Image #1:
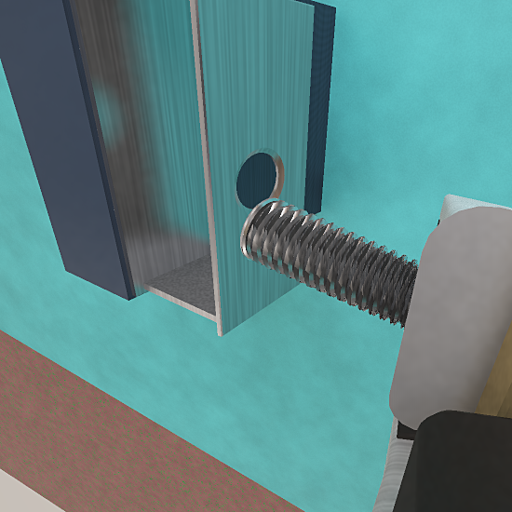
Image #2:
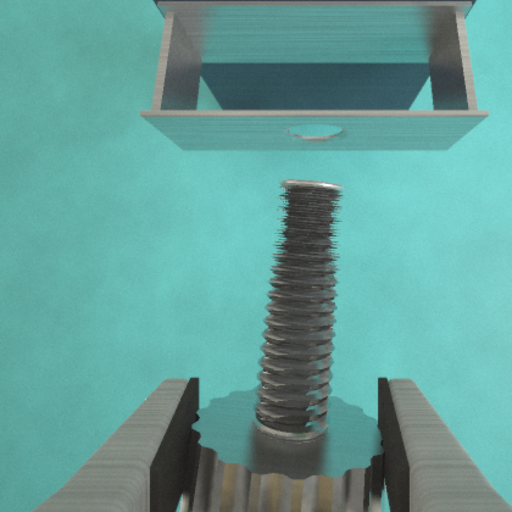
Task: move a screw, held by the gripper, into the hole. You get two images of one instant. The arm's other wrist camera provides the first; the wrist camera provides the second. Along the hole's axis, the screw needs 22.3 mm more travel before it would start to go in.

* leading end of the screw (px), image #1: [262, 228]
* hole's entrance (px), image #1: [261, 182]
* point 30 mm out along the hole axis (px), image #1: [335, 210]
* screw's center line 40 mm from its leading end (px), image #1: [387, 284]
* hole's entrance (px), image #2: [315, 134]
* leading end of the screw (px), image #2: [312, 183]
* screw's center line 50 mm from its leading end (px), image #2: [294, 380]
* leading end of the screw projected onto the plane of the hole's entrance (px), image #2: [312, 111]
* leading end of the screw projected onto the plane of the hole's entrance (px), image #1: [199, 203]
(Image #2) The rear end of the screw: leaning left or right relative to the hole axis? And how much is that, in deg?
left, 5 degrees
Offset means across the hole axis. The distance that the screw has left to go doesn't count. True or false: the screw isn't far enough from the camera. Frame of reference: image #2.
True
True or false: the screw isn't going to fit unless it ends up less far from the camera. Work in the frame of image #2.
False
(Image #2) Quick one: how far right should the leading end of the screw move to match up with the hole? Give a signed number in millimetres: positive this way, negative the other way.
0.9
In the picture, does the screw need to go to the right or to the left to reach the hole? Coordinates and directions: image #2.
It needs to go to the right.
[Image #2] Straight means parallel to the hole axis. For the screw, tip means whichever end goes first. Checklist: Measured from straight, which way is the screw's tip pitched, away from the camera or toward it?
The tip is pitched 4° toward the camera.
